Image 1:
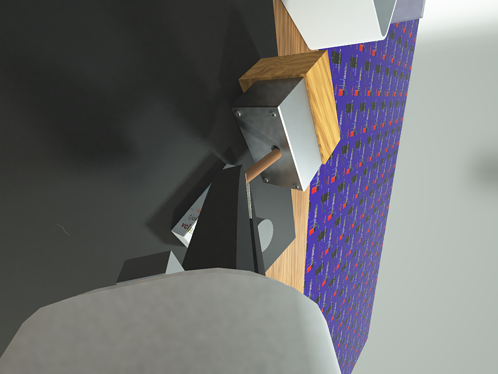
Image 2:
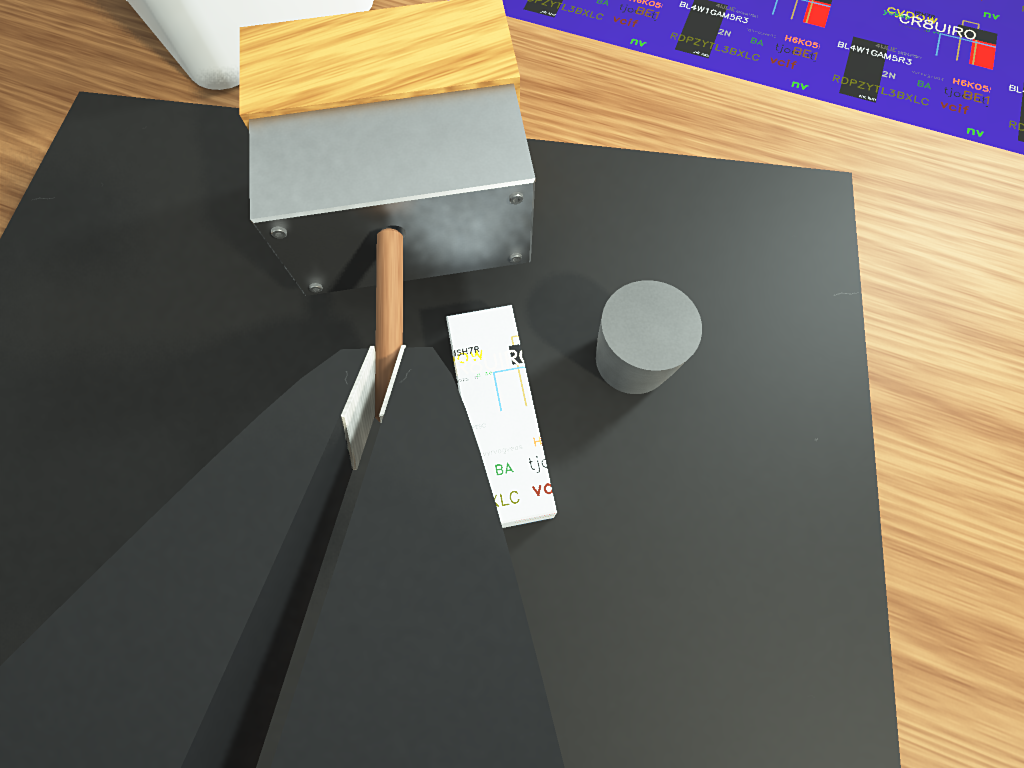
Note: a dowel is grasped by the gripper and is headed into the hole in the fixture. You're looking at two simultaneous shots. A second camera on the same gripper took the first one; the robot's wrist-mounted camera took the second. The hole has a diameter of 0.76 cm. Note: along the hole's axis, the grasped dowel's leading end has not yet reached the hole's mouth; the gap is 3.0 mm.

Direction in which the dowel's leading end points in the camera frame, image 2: [-0.03, -0.98, 0.17]
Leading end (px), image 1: (278, 152)
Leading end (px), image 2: (390, 232)
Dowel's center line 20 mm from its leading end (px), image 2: (389, 300)
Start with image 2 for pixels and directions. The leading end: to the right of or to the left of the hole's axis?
Left
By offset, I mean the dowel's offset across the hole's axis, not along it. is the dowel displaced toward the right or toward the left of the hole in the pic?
toward the left
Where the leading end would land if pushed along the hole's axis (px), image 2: (389, 223)
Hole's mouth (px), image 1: (275, 149)
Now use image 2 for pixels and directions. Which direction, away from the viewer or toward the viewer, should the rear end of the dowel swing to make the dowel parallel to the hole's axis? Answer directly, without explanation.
Toward
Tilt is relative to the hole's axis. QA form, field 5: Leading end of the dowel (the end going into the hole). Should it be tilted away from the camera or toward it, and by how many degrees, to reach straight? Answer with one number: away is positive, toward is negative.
11°
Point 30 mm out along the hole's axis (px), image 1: (253, 177)
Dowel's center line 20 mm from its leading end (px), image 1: (259, 167)
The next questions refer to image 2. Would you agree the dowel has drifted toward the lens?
Yes
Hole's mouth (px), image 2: (392, 233)
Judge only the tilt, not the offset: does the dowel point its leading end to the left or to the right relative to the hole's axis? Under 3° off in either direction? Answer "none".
Right
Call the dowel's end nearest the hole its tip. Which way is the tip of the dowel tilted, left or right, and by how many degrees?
Right, 6 degrees
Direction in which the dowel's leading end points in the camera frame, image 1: [0.71, -0.56, 0.43]
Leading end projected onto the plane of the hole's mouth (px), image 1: (280, 149)
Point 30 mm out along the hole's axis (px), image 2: (403, 324)
